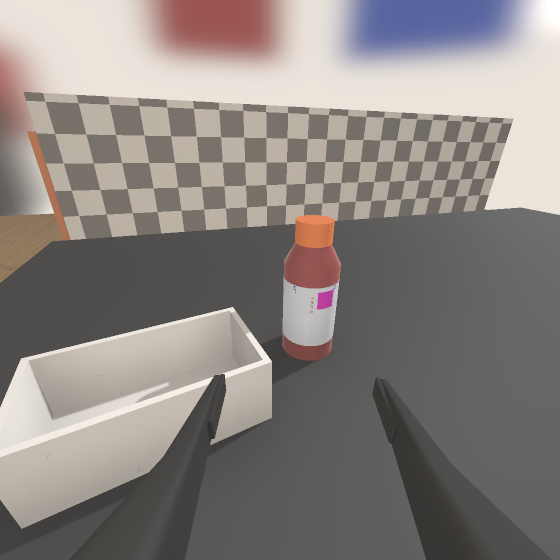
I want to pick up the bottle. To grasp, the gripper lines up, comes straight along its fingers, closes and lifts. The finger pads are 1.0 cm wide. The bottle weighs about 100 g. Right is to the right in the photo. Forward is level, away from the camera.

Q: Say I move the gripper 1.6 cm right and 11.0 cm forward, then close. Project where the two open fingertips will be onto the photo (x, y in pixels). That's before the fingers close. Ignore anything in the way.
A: [270, 274] and [352, 276]

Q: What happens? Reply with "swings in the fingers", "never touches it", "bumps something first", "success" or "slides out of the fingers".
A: success

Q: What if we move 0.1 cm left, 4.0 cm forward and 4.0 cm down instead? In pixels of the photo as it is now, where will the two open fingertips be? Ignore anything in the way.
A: [240, 380] and [342, 382]

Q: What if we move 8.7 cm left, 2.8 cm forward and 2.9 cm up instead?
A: [46, 289] and [179, 292]

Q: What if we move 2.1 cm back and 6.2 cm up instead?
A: [196, 268] and [433, 272]

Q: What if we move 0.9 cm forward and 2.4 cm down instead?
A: [232, 403] and [360, 406]

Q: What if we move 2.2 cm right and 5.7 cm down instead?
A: [275, 464] and [398, 467]

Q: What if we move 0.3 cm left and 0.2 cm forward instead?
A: [219, 379] and [366, 382]

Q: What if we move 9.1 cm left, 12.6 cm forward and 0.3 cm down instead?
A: [142, 268] and [218, 269]

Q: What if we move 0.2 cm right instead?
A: [229, 382] and [377, 385]
